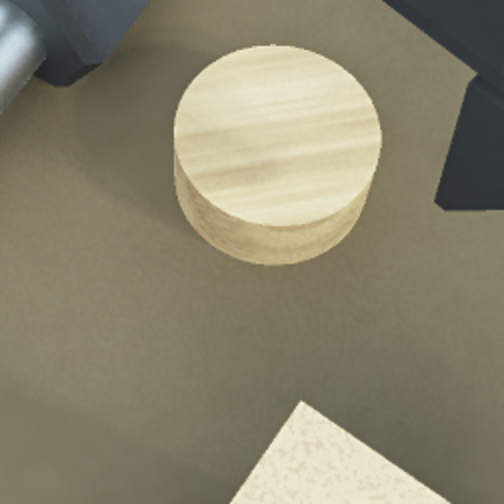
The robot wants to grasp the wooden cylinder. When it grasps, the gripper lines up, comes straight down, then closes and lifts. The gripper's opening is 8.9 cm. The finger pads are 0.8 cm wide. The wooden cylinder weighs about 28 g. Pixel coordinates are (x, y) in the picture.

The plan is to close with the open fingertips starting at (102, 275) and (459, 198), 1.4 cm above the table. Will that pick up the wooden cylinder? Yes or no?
No
